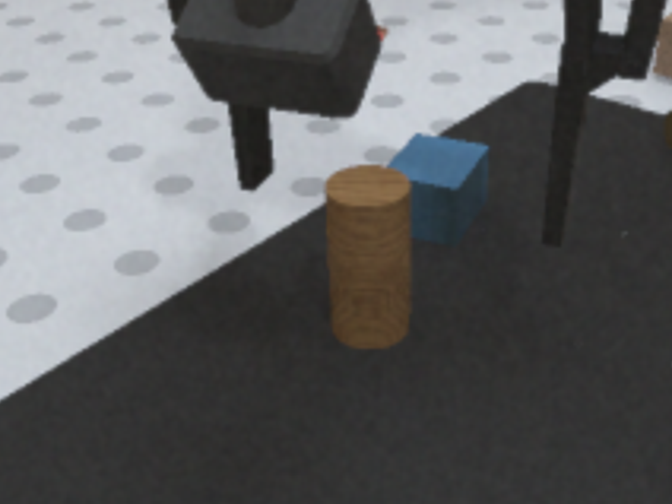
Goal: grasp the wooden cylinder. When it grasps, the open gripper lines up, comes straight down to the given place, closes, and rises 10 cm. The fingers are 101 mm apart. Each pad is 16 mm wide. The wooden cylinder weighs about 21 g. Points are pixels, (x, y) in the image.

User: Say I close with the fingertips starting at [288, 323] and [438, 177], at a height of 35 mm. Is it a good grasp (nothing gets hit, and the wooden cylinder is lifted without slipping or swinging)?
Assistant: Yes.
